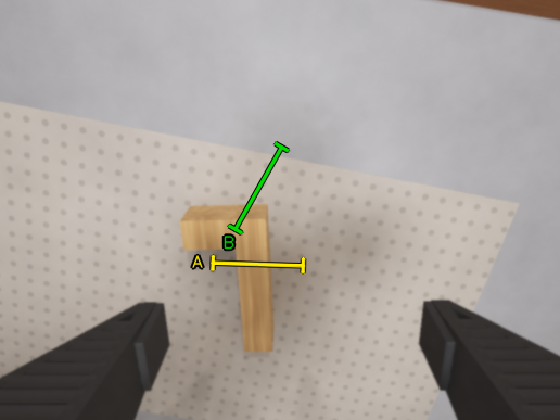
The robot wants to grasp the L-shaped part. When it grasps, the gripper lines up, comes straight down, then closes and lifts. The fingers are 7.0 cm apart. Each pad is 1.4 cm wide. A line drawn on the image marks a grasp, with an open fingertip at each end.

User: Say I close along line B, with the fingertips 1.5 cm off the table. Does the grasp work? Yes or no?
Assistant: No
